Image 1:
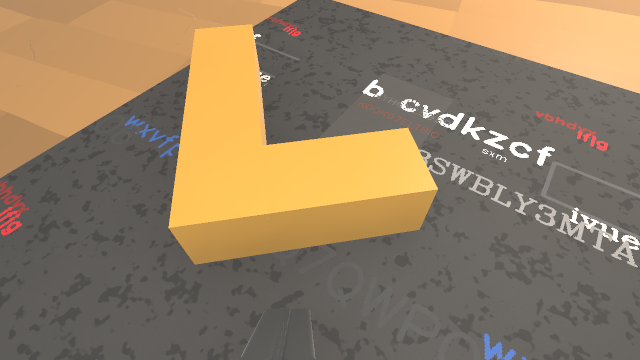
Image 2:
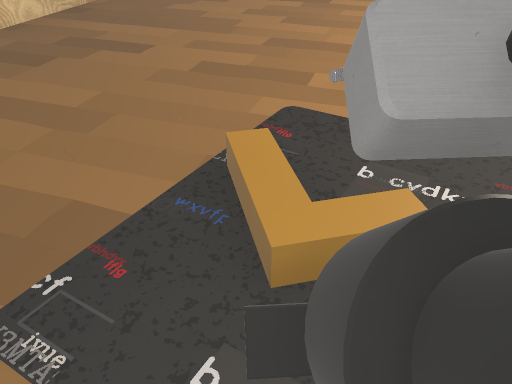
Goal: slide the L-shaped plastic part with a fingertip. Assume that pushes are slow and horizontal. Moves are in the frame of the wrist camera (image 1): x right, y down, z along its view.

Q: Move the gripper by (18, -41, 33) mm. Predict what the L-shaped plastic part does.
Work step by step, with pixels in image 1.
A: The push goes from (287, 334) to (341, 188).
In image 1, it goes mostly up.
The center of mass is at (260, 140). Projected to the push's height, it's at (262, 151).
The push's line passes right of the center of mass.
Pushing up, right of the center of mass, turns it counterclockwise.
Answer: It slides, and turns counterclockwise by about 15° (seen from above).
